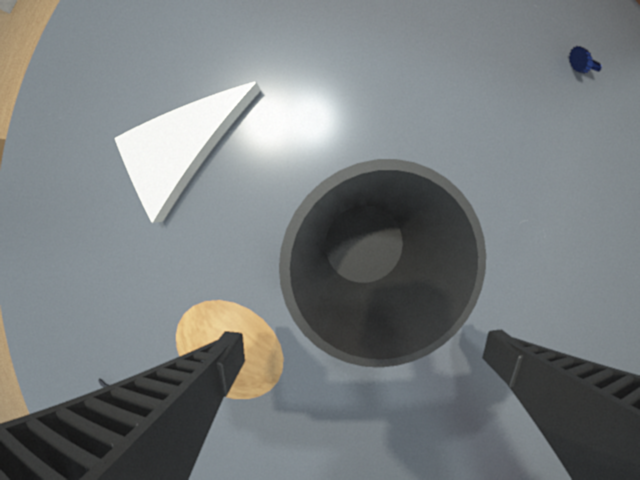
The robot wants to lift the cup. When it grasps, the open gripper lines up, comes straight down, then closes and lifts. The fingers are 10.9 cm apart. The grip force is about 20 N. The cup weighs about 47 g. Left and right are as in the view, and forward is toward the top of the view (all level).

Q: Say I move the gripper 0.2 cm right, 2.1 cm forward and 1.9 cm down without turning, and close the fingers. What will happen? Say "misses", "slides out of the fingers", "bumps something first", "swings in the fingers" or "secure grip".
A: secure grip

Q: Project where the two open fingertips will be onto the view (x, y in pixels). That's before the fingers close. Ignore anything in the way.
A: [256, 290] and [476, 291]

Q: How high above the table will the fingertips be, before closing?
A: 3.4 cm

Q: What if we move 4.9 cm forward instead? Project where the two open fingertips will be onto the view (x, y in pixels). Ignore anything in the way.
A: [236, 232] and [499, 239]
